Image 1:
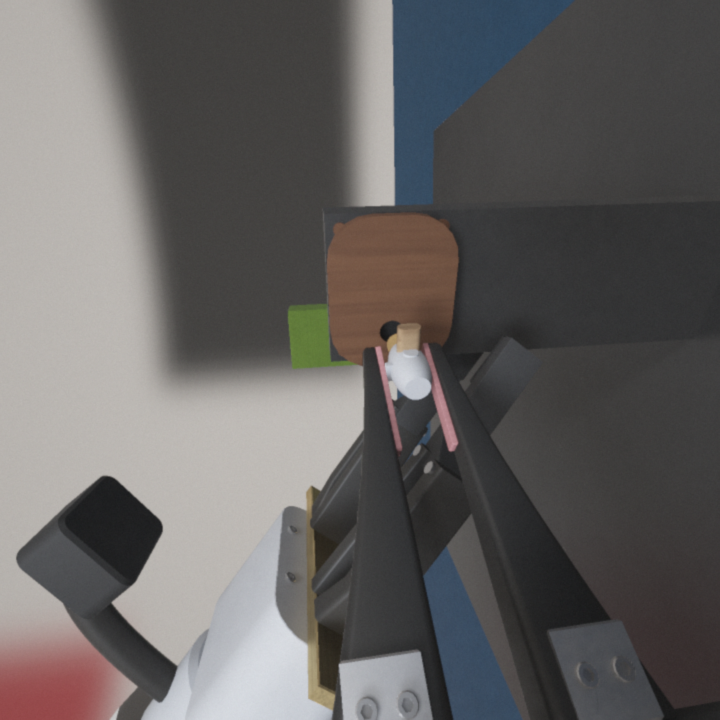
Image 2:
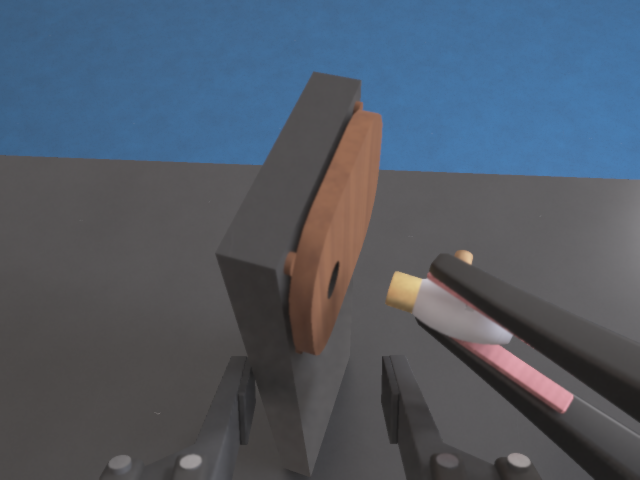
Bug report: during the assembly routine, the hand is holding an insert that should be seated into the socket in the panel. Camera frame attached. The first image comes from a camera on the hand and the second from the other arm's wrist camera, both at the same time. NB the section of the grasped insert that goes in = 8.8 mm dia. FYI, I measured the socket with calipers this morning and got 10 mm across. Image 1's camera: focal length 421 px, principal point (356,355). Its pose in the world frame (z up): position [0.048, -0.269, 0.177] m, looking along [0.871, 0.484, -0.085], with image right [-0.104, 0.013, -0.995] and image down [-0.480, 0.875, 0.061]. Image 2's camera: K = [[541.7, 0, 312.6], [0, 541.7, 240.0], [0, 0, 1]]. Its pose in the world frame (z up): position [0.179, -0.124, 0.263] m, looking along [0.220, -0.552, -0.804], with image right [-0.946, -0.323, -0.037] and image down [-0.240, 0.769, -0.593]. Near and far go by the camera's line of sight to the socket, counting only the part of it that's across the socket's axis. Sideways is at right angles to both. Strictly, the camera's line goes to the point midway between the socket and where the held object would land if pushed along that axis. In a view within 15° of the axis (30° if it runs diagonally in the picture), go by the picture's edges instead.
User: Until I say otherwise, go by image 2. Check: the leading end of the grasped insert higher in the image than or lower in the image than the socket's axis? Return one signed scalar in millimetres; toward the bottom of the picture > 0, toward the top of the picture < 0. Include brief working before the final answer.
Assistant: Tip at (390,287), socket at (333,279)
Gap along the axis ≈ 14.1 mm
Pushed straight in, it lands at (335,273)
Its miss has a component of 7.1 px toward the top of the picture
Scale that way ≈ 3.97 px/mm
Offset = 7.1 / 3.97 = 1.8 mm
Answer: -1.8
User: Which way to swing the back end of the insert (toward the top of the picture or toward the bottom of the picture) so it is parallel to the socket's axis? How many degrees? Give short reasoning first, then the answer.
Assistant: Tip at (390,287)
20 mm back along its center line: (470,313)
If it were straight, that would be at (471,309)
The difference has a component of 4.1 px toward the bottom of the picture
At about 4.18 px/mm, that's 4.1 / 4.18 = 1.0 mm
Its back end leans asin(1.0 / 20) = 3° that way, so its tip points toward the top of the picture
Answer: 3° up
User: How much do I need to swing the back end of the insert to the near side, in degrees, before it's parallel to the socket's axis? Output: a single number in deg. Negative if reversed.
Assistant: 0
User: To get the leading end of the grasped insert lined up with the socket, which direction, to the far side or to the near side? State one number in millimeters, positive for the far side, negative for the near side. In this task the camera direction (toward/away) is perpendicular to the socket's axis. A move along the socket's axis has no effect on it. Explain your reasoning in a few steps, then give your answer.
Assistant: Image 2: tip at (390,287), socket at (333,279)
Image 1: tip at (397,343), socket at (391,331)
Let g be the gap along the axis, d the offset away from image 2's camera, and s the offset downward in image 2
s ≈ -1.8 mm
In image 2 it looks 14.1 mm out along the axis: 0.99 g + 0.17 d = 14.1
In image 1 it looks 0.5 mm across the axis (right is positive): 0.99 d + 0.17 s = 0.5
Solving: g = 14.1 mm, d = 0.8 mm
Answer: -0.8
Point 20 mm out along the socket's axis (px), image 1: (401,355)
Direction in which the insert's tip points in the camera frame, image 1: [-0.13, -0.51, 0.85]
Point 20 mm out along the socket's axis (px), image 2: (411,300)
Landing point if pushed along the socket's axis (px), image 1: (391,327)
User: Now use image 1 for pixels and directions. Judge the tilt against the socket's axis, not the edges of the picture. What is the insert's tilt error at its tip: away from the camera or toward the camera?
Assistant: The tip is off by 3° toward the camera.
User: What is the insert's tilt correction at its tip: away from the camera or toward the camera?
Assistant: The tip needs 3° away from the camera.
